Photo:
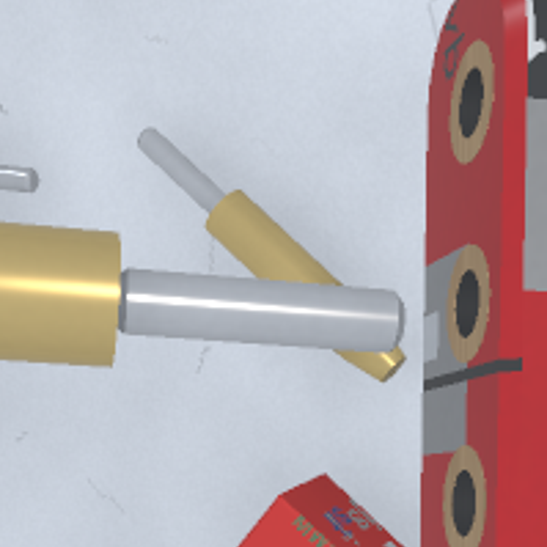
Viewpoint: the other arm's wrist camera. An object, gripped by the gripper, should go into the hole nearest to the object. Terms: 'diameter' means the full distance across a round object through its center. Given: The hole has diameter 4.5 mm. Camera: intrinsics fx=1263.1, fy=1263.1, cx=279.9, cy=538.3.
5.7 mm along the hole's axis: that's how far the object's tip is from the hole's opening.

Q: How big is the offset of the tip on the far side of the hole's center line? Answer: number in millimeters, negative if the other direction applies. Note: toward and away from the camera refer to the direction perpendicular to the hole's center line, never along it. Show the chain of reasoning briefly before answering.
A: Tip at x=398, y=322, hole at x=467, y=303
Gap along the axis ≈ 5.7 mm
Pushed straight in, it lands at x=482, y=326
Its miss has a component of 16.3 px nearer to the camera
Scale that way ≈ 5.54 px/mm
Offset = 16.3 / 5.54 = 2.9 mm
So: -2.9

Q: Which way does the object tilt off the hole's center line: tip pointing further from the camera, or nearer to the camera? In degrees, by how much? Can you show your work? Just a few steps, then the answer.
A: If it were straight, the object would be seen about 72° from end-on
It's seen about 74° from end-on
Its back end leans 74 - 72 = 2° further from the camera, so its tip points nearer to the camera
So: nearer, 2 deg

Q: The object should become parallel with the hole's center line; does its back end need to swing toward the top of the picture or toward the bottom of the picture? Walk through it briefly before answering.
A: Tip at x=398, y=322
20 mm back along its center line: x=81, y=297
If it were straight, that would be at x=82, y=307
The difference has a component of 9.1 px toward the top of the picture
At about 16.81 px/mm, that's 9.1 / 16.81 = 0.5 mm
Its back end leans asin(0.5 / 20) = 1° that way, so its tip points toward the bottom of the picture
So: down

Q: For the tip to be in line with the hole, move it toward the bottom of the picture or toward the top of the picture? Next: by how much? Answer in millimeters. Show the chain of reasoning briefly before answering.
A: Tip at x=398, y=322, hole at x=467, y=303
Gap along the axis ≈ 5.7 mm
Pushed straight in, it lands at x=482, y=326
Its miss has a component of 21.8 px toward the bottom of the picture
Scale that way ≈ 15.47 px/mm
Offset = 21.8 / 15.47 = 1.4 mm
So: up, 1.4 mm
